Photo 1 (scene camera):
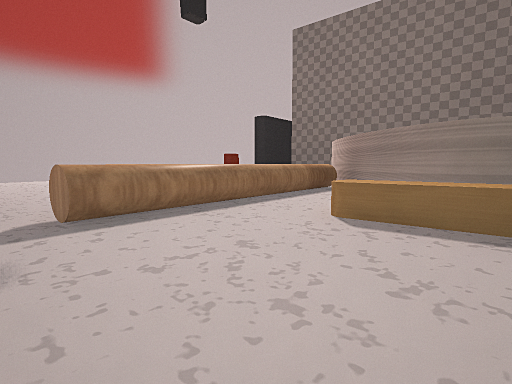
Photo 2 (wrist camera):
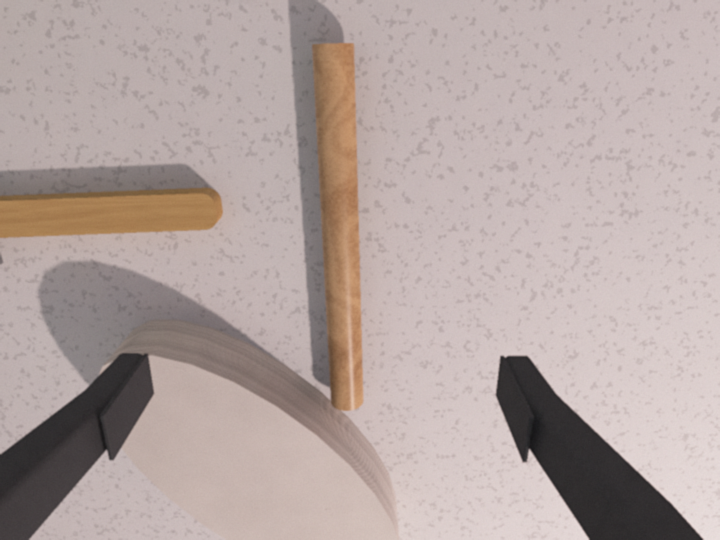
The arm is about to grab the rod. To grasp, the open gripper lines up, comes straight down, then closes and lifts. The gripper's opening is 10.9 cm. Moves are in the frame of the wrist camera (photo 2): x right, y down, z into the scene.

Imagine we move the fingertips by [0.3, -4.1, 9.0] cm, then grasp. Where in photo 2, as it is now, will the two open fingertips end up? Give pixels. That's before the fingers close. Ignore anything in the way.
[230, 253] and [457, 254]

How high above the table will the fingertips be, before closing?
1.6 cm

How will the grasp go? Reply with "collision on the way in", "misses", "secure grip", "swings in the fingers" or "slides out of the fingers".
slides out of the fingers
